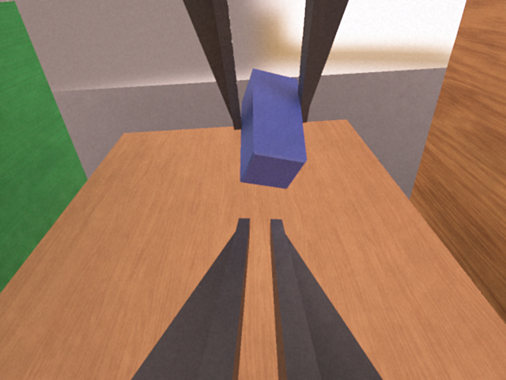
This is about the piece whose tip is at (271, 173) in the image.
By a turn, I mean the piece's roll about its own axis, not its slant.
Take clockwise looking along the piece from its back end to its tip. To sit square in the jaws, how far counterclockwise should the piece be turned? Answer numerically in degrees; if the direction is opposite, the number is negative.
-18

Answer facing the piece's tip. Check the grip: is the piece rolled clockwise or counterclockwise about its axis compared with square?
Clockwise

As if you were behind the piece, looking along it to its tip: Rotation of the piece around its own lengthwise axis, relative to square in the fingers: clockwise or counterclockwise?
Counterclockwise
